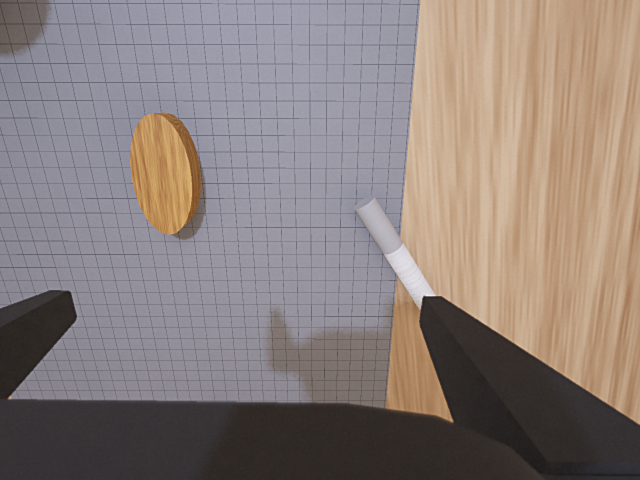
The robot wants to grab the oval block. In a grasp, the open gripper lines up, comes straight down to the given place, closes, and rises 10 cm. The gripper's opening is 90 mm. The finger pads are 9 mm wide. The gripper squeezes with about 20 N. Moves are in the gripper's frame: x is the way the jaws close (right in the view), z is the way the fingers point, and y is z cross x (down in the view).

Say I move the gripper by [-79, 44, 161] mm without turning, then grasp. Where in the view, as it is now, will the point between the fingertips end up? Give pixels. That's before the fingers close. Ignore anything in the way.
[181, 240]

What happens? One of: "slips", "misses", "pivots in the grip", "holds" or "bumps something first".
misses

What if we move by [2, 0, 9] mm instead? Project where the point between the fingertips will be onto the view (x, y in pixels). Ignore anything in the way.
[259, 290]

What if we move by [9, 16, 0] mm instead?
[285, 359]
